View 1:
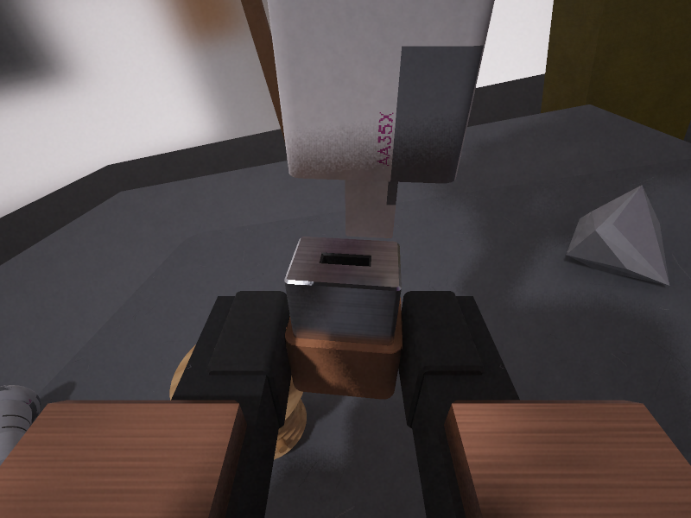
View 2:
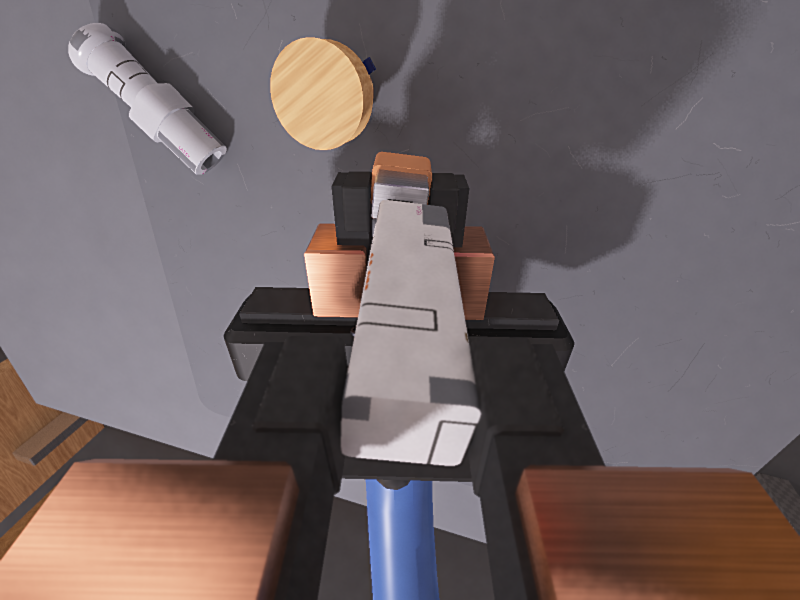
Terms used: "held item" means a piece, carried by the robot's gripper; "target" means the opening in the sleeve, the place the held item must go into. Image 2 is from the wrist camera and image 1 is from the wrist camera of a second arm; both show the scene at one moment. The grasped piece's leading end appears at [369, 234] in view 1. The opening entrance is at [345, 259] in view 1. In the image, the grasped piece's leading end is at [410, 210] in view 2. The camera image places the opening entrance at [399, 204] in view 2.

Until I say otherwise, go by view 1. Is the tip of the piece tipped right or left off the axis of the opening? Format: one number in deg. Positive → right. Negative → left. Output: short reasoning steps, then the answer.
Tip at [369, 234]
20 mm back along its center line: [375, 81]
If it were straight, that would be at [377, 81]
The difference has a component of 1.2 px left
At about 9.29 px/mm, that's 1.2 / 9.29 = 0.1 mm
Its back end leans asin(0.1 / 20) = 0° that way
Answer: 0
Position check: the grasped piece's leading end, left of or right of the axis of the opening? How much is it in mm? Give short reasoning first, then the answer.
Tip at [369, 234], opening at [345, 259]
Gap along the axis ≈ 4.6 mm
Pushed straight in, it lands at [367, 258]
Its miss has a component of 22.2 px right
Scale that way ≈ 6.44 px/mm
Offset = 22.2 / 6.44 = 3.4 mm
Answer: right, 3.4 mm
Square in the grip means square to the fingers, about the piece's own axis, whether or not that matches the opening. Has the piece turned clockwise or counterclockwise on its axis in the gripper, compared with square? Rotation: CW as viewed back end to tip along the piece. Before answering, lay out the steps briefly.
Across its tip, its midline runs from [346, 233] to [392, 235]
Square in the fingers, that would run from [346, 234] to [392, 233]
So it's rolled about 7° clockwise
Answer: clockwise
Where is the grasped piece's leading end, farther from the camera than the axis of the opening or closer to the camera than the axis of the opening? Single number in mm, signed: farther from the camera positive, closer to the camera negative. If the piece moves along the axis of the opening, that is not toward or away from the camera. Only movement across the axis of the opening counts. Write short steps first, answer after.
View 1: tip at [369, 234], opening at [345, 259]
View 2: tip at [410, 210], opening at [399, 204]
Let g be the gap along the axis, d the offset away from view 1's camera, and s the offset to the right in view 1
s ≈ 3.4 mm
In view 1 it looks 3.7 mm out along the axis: 0.78 g + 0.63 d - 0.03 s = 3.7
In view 2 it looks 1.6 mm out along the axis: 0.39 g - 0.92 d - 0.01 s = 1.6
Solving: g = 4.7 mm, d = 0.2 mm
Answer: 0.2
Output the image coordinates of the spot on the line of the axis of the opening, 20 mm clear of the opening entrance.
[345, 125]
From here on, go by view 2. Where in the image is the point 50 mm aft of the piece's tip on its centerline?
[408, 316]
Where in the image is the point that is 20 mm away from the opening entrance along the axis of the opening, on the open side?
[397, 234]
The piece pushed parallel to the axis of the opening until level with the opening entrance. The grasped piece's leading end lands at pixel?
[410, 204]
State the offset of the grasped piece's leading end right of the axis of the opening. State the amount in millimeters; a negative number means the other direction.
3.4
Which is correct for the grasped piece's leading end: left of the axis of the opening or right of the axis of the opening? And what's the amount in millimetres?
right, 3.4 mm
